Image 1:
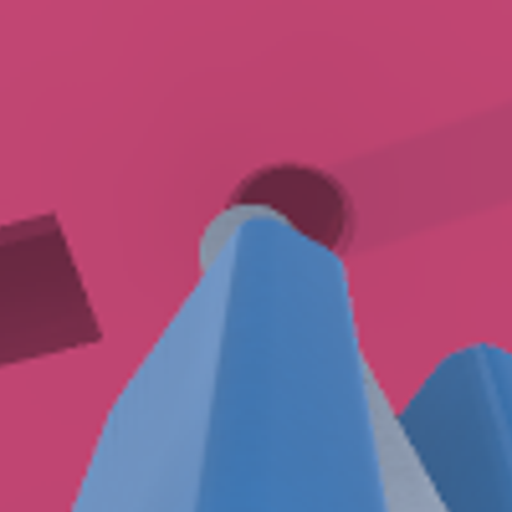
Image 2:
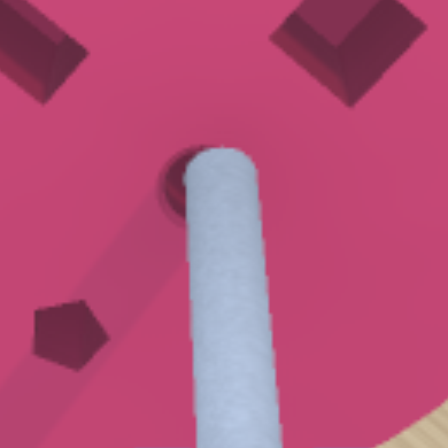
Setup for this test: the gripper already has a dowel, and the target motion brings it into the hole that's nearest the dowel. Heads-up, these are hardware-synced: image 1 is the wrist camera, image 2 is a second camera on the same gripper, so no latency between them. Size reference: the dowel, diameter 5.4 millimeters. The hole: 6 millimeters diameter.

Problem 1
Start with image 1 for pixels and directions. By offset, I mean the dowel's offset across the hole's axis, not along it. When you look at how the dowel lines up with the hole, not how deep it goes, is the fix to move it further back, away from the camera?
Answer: No
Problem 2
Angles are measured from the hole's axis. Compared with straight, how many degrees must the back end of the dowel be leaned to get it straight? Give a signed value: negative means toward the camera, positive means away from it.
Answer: +15°
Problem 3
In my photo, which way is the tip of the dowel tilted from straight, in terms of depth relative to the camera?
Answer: Away from the camera
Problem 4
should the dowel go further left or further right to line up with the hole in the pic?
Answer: further right
